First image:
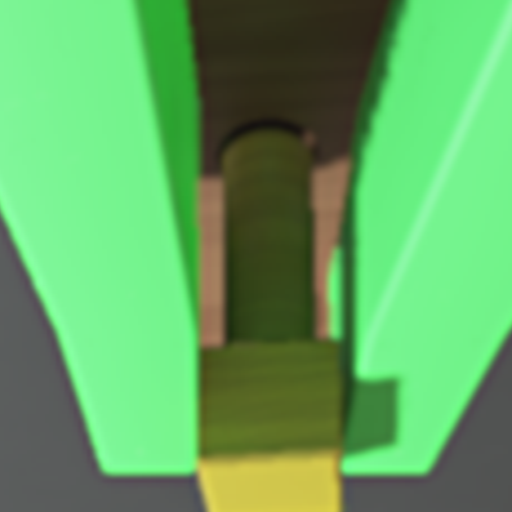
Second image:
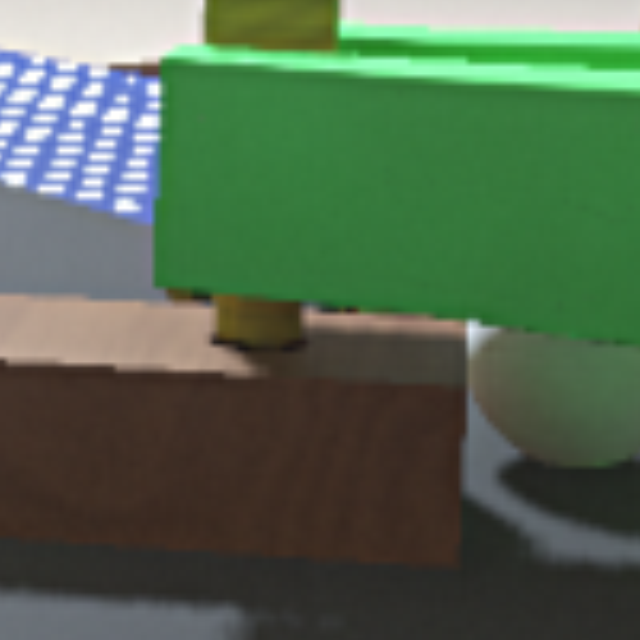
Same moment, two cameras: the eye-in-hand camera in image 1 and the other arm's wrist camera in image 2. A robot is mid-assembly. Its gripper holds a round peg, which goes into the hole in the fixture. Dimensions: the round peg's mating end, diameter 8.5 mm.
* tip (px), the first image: [267, 156]
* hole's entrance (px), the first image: [267, 155]
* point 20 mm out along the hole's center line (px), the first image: [270, 345]
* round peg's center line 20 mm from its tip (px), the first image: [270, 347]
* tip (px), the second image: [258, 339]
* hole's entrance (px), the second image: [258, 341]
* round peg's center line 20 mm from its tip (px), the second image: [268, 130]
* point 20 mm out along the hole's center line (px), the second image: [267, 132]
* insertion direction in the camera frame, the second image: [-0.03, 0.97, 0.22]
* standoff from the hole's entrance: 0 mm
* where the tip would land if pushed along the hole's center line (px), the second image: [258, 341]
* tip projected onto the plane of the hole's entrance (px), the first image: [267, 155]
